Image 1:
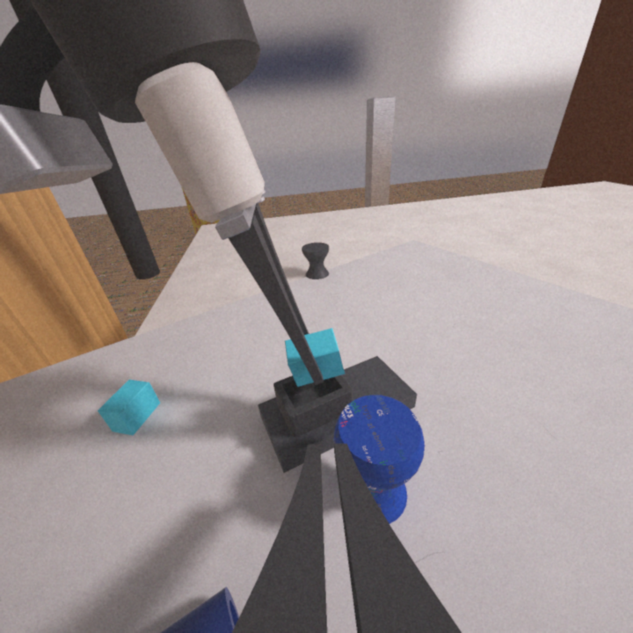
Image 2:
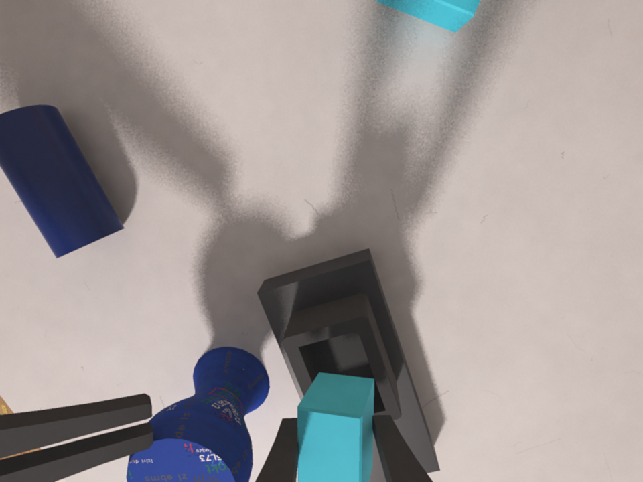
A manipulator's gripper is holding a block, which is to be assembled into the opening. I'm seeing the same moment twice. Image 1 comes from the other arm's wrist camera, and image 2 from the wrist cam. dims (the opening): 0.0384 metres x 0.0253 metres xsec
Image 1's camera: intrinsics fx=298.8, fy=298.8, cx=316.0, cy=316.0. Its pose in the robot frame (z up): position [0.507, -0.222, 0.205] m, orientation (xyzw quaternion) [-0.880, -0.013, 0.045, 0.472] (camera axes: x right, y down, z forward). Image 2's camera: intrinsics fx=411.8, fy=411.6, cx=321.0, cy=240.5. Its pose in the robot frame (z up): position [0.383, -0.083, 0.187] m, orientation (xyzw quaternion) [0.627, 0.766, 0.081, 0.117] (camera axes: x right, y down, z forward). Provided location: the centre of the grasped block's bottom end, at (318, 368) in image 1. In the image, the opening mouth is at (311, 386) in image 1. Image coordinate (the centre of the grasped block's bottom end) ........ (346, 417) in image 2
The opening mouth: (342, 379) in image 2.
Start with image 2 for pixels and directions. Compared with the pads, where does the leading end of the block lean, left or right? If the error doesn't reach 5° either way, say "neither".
right
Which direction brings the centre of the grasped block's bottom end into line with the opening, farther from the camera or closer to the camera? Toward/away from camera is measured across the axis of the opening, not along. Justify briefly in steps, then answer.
Image 2: leading end at (346, 417), opening at (342, 379)
Image 1: leading end at (318, 368), opening at (311, 386)
Let g be the gap along the axis, d the offset away from image 2's camera, and s the offset to the right in image 2
s ≈ 2.0 mm
In image 2 it looks 13.6 mm out along the axis: 0.56 g + 0.83 d - 0.01 s = 13.6
In image 1 it looks 6.4 mm across the axis (right is positive): 1.0 d - 0.01 s = 6.4
Solving: g = 14.8 mm, d = 6.4 mm
Answer: closer
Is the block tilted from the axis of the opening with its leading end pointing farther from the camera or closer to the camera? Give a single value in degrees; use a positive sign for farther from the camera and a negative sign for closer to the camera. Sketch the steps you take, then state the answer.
Leading end at (346, 417)
20 mm back along its center line: (334, 448)
If it were straight, that would be at (345, 458)
The difference has a component of 7.6 px closer to the camera
At about 2.46 px/mm, that's 7.6 / 2.46 = 3.1 mm
Its rear end leans asin(3.1 / 20) = 9° that way, so its leading end points farther from the camera
Answer: 9
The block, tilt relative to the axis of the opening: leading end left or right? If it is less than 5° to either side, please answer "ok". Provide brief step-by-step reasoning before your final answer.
Leading end at (346, 417)
20 mm back along its center line: (334, 448)
If it were straight, that would be at (345, 458)
The difference has a component of 11.2 px left
At about 3.0 px/mm, that's 11.2 / 3.0 = 3.7 mm
Its rear end leans asin(3.7 / 20) = 11° that way, so its leading end points right
Answer: right
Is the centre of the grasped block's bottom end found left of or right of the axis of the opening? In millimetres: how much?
right, 2.0 mm
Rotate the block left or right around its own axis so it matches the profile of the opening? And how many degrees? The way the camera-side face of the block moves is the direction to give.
left, 18°
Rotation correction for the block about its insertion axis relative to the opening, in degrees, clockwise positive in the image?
-18
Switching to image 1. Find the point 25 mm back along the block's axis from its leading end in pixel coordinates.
(311, 347)
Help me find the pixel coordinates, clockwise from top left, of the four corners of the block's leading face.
(295, 364), (337, 352), (343, 373), (298, 385)
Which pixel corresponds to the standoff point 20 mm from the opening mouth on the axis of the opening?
(309, 366)
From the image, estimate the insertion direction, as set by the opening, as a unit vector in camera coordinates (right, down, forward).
[0.07, 0.83, 0.55]
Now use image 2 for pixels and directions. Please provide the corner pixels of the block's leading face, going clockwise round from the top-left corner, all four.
(321, 373), (372, 379), (371, 461), (321, 453)
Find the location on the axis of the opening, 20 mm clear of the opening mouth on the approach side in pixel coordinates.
(341, 411)
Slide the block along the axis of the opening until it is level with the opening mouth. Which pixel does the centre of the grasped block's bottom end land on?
(346, 393)
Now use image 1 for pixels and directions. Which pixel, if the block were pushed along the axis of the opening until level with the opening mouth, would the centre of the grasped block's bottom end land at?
(320, 383)
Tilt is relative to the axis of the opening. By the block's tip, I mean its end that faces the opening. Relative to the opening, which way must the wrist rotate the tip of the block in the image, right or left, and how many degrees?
Left, 9 degrees
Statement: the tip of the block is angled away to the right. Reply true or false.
true
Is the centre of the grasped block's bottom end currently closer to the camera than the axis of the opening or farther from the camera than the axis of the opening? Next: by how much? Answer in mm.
farther, 2.2 mm
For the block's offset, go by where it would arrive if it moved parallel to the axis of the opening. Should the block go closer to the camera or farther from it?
Closer
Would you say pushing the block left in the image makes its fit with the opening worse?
No
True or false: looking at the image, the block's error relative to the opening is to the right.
True
